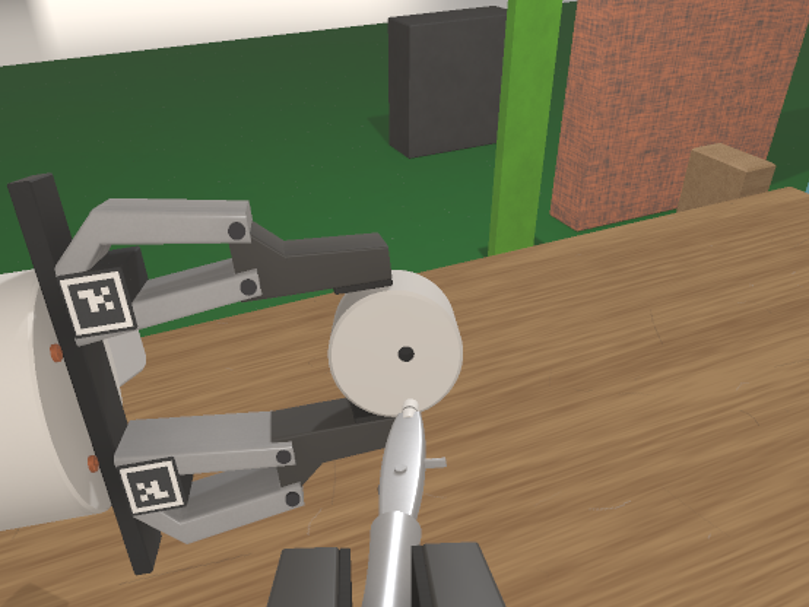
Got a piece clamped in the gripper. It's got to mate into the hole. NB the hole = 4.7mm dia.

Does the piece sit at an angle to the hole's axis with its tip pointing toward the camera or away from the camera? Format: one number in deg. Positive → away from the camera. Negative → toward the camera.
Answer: -4

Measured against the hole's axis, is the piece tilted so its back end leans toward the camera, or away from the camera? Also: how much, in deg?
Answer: Away, 4°

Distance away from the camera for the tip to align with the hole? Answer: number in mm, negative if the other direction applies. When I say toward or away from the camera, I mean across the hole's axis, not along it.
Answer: -5.2

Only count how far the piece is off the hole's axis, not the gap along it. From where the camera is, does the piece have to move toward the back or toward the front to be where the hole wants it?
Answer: front
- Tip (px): (410,405)
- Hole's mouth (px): (406,354)
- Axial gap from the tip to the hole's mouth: 24.0 mm
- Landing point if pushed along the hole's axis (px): (407,371)
